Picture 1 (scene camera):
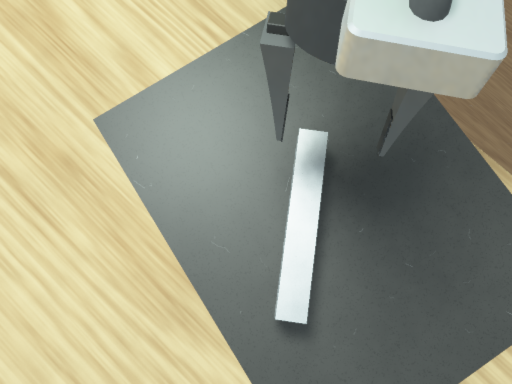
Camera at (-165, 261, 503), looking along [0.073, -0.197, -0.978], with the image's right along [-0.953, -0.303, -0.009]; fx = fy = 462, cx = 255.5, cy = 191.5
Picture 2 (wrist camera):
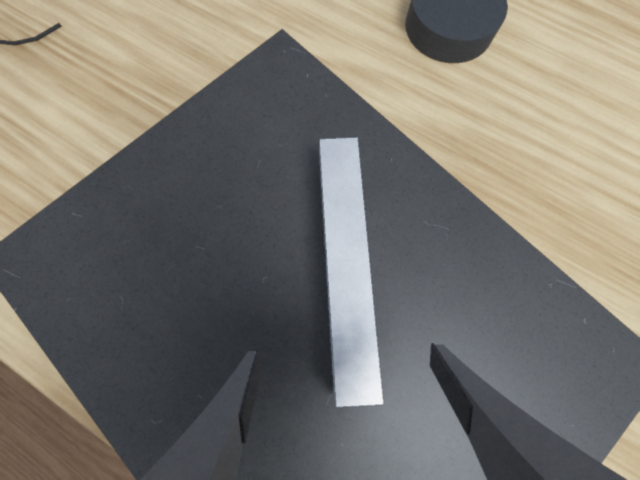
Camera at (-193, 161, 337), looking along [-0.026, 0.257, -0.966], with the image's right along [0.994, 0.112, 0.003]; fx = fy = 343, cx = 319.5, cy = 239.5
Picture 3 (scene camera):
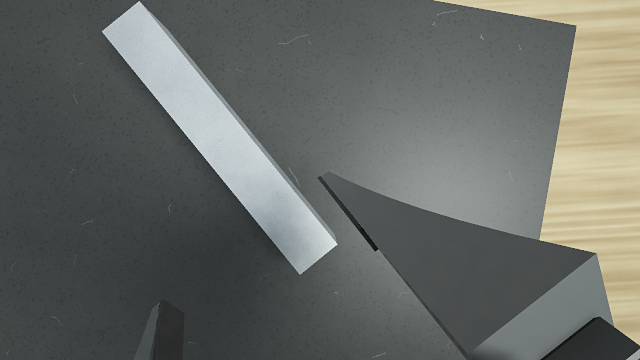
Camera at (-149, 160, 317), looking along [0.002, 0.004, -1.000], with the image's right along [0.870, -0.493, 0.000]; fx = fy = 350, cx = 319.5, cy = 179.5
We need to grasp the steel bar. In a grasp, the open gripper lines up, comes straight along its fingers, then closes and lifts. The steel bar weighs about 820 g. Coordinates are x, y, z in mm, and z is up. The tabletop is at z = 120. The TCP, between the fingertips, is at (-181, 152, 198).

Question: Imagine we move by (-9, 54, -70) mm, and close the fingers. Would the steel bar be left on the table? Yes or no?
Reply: No
